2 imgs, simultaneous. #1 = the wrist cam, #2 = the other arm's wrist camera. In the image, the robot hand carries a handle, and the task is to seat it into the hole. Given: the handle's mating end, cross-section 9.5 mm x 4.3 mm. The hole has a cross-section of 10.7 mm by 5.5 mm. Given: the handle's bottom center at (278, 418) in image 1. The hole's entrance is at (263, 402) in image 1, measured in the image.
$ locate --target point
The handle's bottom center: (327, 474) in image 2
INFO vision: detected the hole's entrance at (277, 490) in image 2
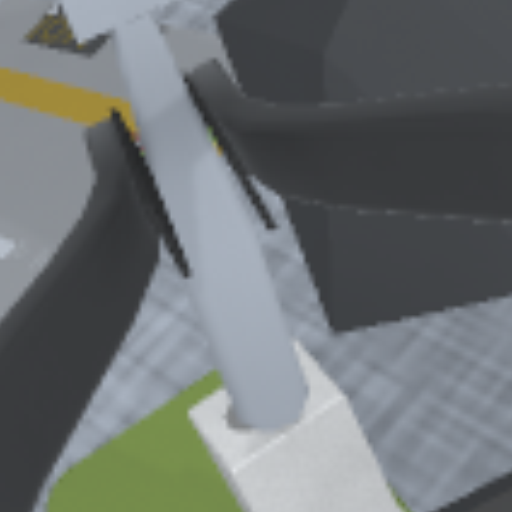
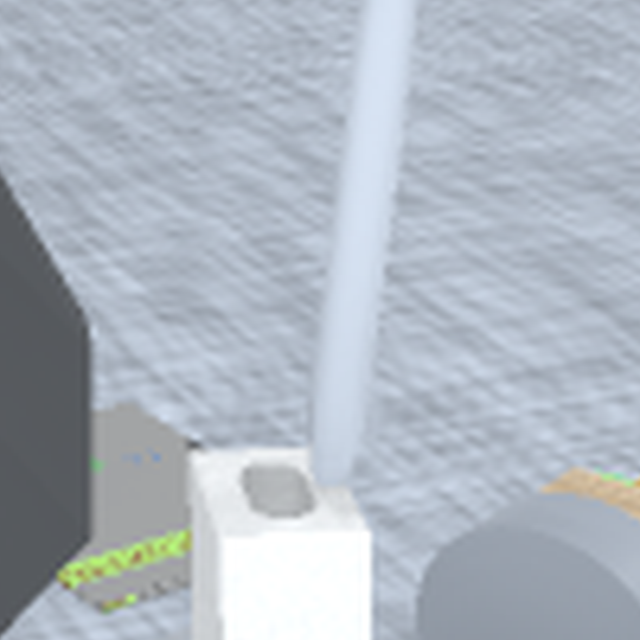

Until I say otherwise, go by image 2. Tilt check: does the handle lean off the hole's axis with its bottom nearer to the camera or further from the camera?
Nearer
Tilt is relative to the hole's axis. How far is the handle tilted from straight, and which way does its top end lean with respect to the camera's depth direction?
4.2 degrees, top end away from the camera
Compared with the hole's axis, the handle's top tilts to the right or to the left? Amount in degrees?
Right, 7.4°
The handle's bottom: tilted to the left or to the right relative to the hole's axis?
Left
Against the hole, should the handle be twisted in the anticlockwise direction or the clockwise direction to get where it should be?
anticlockwise
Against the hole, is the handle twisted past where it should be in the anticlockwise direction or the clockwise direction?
clockwise
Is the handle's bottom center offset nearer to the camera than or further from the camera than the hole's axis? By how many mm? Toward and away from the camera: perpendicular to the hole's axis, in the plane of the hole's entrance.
Further, 0.9 mm
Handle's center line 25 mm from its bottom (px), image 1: (234, 300)
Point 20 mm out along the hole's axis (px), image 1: (209, 300)
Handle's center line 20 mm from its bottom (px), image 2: (358, 244)
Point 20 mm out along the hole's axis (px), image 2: (273, 264)
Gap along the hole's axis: 1.1 mm
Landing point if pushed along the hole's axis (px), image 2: (328, 486)
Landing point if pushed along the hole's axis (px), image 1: (281, 423)
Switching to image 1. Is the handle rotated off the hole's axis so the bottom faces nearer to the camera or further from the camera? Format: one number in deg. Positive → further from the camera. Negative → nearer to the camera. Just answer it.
7.5
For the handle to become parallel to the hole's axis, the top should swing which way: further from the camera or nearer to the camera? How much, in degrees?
Further, 7.5°
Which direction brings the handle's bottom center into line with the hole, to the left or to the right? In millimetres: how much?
Left, 0.8 mm
